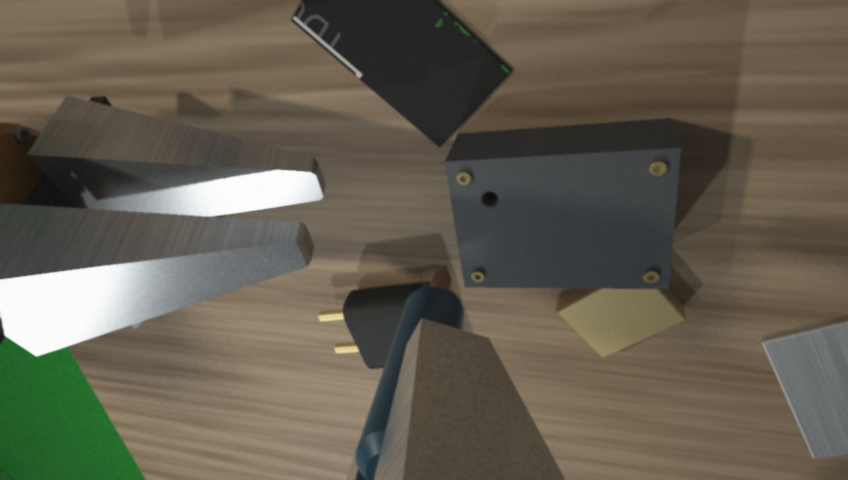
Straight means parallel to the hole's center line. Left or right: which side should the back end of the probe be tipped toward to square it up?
Left
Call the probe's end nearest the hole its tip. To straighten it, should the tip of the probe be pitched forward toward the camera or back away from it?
The tip should be pitched forward toward the camera.
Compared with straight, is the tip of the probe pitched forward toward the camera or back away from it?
The tip is pitched back away from the camera.
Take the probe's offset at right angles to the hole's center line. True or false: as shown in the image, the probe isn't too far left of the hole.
False
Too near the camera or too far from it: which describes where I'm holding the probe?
Too near the camera.
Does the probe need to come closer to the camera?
No.
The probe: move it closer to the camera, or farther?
Farther
